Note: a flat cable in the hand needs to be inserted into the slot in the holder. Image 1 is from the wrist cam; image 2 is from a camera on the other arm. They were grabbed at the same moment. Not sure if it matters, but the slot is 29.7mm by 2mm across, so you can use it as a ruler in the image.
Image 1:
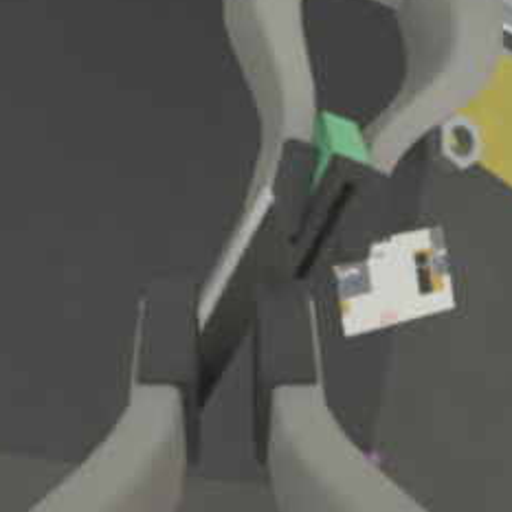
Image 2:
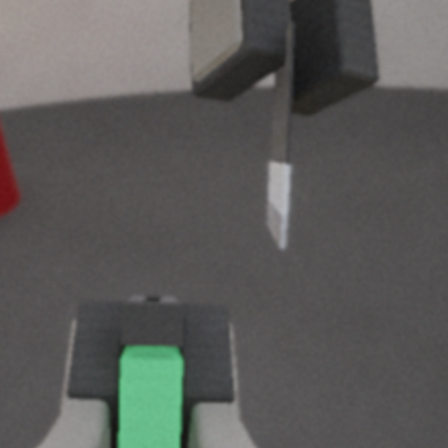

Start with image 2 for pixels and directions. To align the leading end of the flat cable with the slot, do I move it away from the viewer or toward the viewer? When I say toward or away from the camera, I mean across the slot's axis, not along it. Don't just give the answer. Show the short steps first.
Image 2: leading end at (274, 234), slot at (153, 298)
Image 1: leading end at (221, 256), slot at (312, 254)
Let g be the gap along the axis, d the offset away from image 2's camera, and s the offset to the right in image 2
s ≈ 16.3 mm
In image 2 it looks 9.5 mm out along the axis: 1.0 g + 0.02 d = 9.5
In image 1 it looks -1.9 mm out along the axis: 0.56 g + 0.65 d - 0.51 s = -1.9
Solving: g = 9.5 mm, d = 1.7 mm
=> toward
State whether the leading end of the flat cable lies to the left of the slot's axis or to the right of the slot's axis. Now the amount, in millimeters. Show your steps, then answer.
Leading end at (274, 234), slot at (153, 298)
Gap along the axis ≈ 9.5 mm
Pushed straight in, it lands at (272, 303)
Its miss has a component of 119.3 px to the right
Scale that way ≈ 7.3 px/mm
Offset = 119.3 / 7.3 = 16.3 mm
=> right, 16.3 mm
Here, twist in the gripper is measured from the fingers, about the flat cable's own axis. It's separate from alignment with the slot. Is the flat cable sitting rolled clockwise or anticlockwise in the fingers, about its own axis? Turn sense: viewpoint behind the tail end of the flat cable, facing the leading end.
clockwise
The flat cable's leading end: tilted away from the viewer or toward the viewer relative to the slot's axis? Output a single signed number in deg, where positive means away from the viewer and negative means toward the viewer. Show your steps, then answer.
If it were straight, the flat cable would be seen about 94° from end-on
It's seen about 84° from end-on
Its tail end leans 94 - 84 = 10° toward the viewer, so its leading end points away from the viewer
=> 10
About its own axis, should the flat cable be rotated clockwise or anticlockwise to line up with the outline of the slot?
anticlockwise
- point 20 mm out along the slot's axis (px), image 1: (324, 328)
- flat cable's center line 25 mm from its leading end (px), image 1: (236, 336)
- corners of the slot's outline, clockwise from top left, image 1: (345, 181), (356, 186), (282, 318), (272, 315)
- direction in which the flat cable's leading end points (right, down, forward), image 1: [-0.07, -0.57, 0.82]
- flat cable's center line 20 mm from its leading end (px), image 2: (281, 91)
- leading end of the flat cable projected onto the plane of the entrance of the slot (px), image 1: (221, 225)
